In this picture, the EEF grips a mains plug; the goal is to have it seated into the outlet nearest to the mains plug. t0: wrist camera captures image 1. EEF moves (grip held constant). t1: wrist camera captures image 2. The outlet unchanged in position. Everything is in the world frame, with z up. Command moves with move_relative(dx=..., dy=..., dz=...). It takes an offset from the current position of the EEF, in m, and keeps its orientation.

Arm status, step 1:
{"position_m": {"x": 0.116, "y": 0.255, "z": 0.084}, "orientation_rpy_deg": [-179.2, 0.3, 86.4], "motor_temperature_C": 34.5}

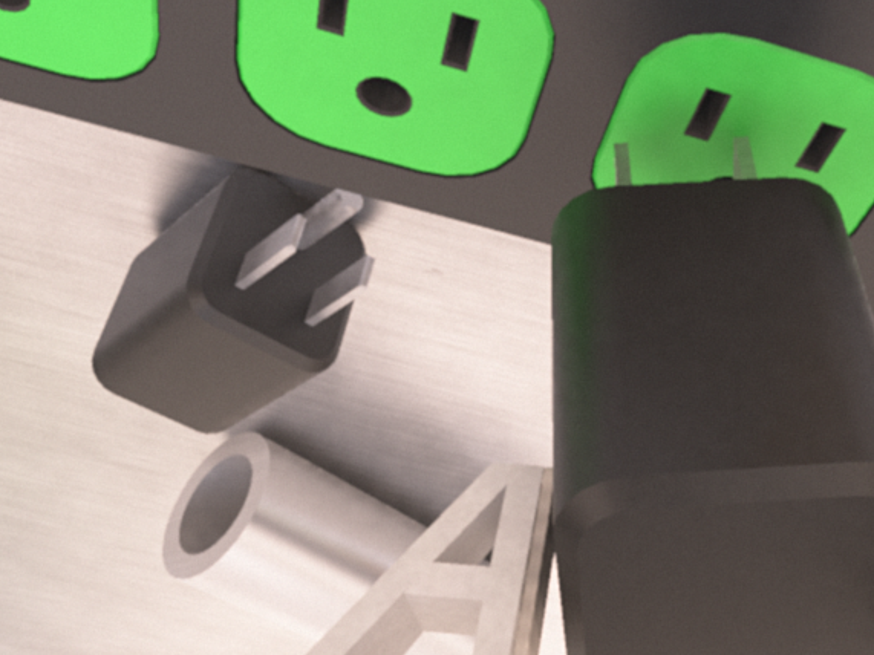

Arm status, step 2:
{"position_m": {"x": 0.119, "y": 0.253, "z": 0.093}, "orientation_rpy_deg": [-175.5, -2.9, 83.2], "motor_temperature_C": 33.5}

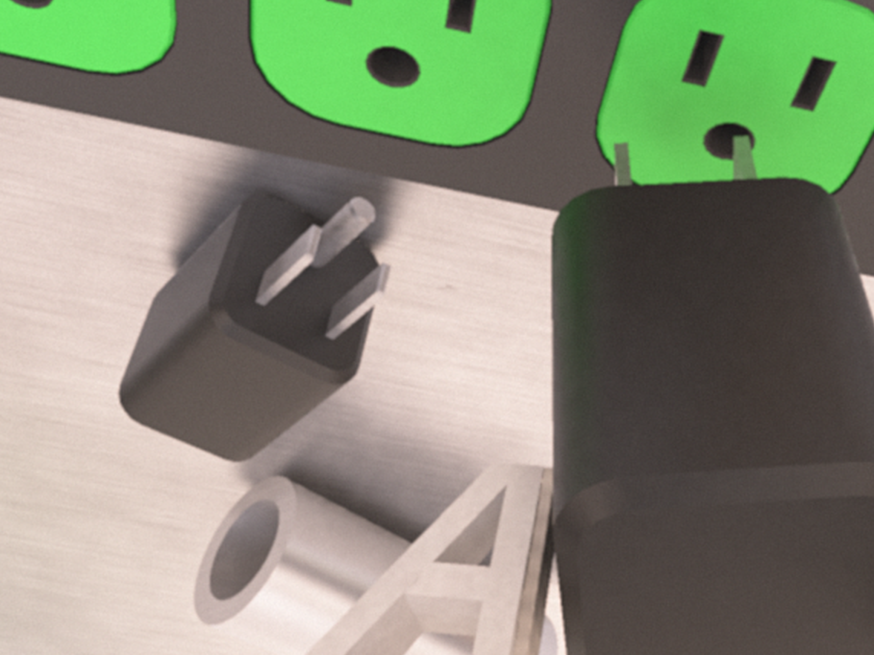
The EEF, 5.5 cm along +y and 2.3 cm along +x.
move_relative(dx=0.023, dy=0.055, dz=0.000)
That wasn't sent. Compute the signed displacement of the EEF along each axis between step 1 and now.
{"x": 0.003, "y": -0.002, "z": 0.009}
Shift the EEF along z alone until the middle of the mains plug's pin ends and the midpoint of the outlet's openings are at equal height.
move_relative(dx=0.000, dy=0.000, dz=-0.011)
